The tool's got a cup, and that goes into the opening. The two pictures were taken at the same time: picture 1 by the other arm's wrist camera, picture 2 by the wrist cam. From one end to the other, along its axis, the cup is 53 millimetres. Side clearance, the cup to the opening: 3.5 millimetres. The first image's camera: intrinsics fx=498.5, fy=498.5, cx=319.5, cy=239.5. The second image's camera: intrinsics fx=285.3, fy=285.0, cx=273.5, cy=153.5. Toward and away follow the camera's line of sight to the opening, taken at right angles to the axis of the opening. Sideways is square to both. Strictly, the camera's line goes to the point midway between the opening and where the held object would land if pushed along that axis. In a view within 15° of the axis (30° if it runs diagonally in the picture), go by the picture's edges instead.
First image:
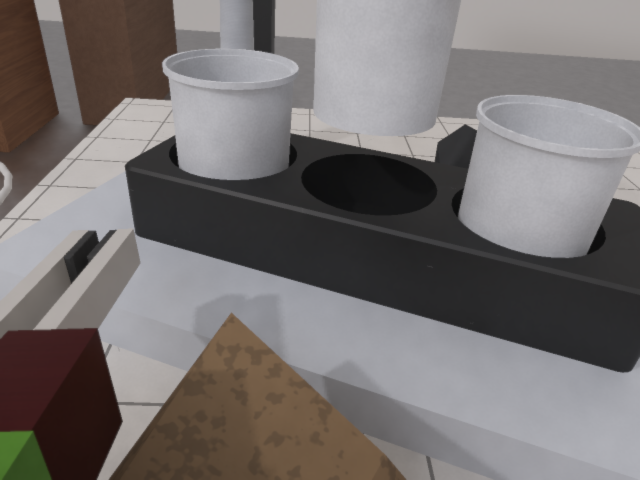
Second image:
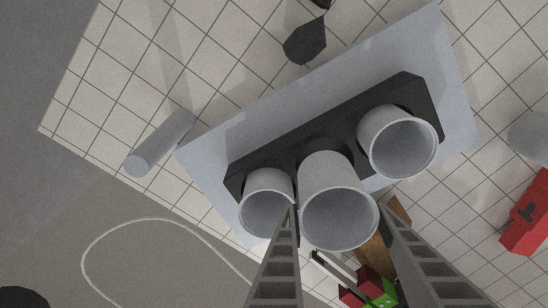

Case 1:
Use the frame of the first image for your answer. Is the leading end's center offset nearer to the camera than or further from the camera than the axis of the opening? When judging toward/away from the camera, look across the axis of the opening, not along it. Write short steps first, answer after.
The first image: leading end at [374, 114], opening at [368, 181]
The second image: leading end at [324, 175], opening at [324, 164]
Let g be the gap along the axis, d the offset away from the first image's camera, and s the offset to the right in the first image
s ≈ -1.1 mm
In the first image it looks 22.1 mm out along the axis: 0.9 g + 0.43 d = 22.1
In the second image it looks 7.7 mm out along the axis: 0.47 g - 0.82 d - 0.32 s = 7.7
Solving: g = 22.6 mm, d = 4.0 mm
=> Further
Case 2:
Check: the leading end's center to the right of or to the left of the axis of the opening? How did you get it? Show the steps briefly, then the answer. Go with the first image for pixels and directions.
Leading end at [374, 114], opening at [368, 181]
Gap along the axis ≈ 22.6 mm
Pushed straight in, it lands at [366, 176]
Its miss has a component of 3.3 px to the left
Scale that way ≈ 2.85 px/mm
Offset = 3.3 / 2.85 = 1.2 mm
=> Left
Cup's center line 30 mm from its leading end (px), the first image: [385, 16]
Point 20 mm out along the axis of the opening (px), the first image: [376, 126]
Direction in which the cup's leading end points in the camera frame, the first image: [-0.06, 0.84, 0.53]
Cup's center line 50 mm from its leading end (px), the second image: [337, 217]
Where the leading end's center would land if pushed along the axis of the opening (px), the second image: [320, 162]
